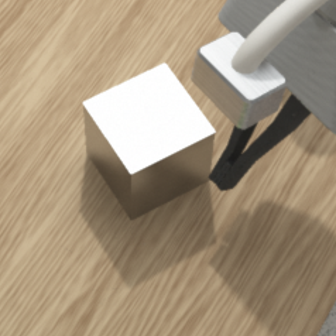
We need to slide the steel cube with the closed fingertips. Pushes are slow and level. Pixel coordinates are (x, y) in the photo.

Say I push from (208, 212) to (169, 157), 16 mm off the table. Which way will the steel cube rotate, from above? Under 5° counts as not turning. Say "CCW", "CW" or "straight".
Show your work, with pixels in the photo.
In the photo, it goes mostly up.
The center of mass is at (148, 142). Projected to the push's height, it's at (147, 154).
The push's line passes right of the center of mass.
Pushing up, right of the center of mass, turns it counterclockwise.
Answer: CCW
